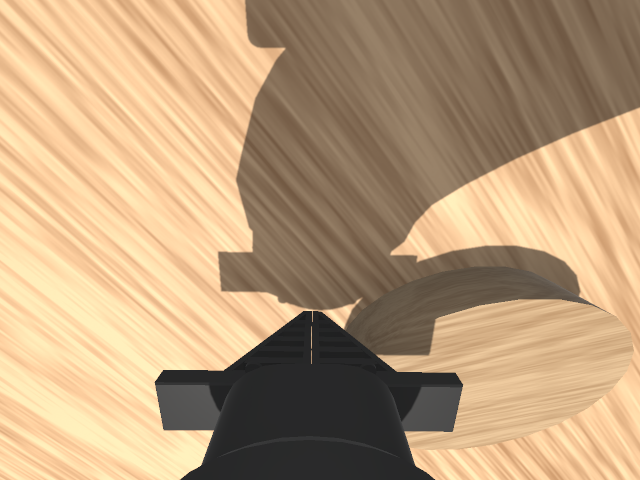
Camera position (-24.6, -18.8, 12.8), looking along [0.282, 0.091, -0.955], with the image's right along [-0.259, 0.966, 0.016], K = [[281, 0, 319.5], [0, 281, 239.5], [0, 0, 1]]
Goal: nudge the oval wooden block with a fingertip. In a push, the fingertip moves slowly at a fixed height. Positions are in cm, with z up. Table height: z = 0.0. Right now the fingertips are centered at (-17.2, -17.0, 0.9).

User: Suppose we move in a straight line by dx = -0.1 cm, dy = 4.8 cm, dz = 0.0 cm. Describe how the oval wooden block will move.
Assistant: It slides along with almost no turn.
